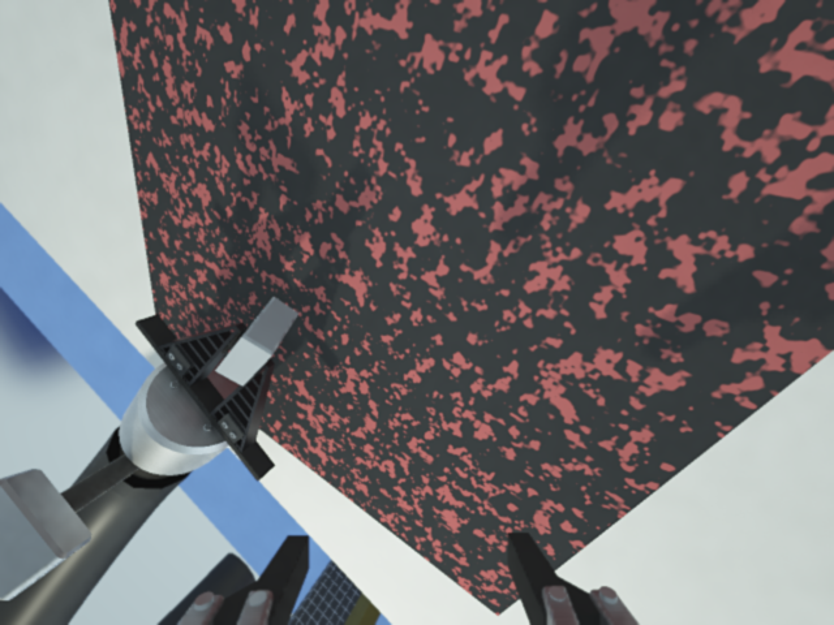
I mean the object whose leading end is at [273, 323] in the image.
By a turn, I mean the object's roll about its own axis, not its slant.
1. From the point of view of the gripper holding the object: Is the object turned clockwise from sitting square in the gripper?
Yes

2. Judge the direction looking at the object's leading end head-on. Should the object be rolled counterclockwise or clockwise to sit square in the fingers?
Clockwise
